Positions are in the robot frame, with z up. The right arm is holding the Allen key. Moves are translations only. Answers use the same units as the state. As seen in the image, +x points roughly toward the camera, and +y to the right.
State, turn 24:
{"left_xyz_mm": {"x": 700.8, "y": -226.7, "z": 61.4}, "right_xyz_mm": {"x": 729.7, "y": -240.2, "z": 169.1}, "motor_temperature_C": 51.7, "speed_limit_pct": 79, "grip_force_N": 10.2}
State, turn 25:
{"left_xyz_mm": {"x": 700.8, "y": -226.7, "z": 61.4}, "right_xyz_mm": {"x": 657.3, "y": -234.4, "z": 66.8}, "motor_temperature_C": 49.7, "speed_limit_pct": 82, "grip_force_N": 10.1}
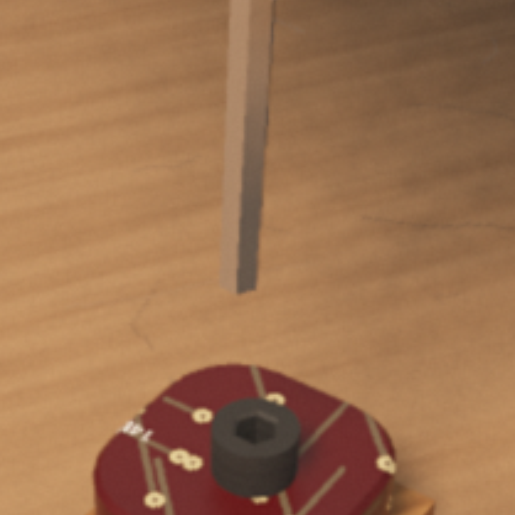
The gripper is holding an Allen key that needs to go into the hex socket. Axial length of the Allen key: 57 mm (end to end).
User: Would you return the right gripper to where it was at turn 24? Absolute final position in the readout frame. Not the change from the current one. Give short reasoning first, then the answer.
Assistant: Now at {"x": 657.3, "y": -234.4, "z": 66.8}
Move by {"x": 72.4, "y": -5.8, "z": 102.3}
x: 657.3 + 72.4 = 729.7
y: -234.4 - 5.8 = -240.2
z: 66.8 + 102.3 = 169.1
Answer: {"x": 729.7, "y": -240.2, "z": 169.1}
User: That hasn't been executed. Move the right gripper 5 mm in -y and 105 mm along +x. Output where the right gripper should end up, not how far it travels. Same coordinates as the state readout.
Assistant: {"x": 762.3, "y": -239.4, "z": 66.8}
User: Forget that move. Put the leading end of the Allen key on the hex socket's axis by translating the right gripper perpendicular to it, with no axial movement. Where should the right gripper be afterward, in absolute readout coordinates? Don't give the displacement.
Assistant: {"x": 654.3, "y": -232.7, "z": 66.8}
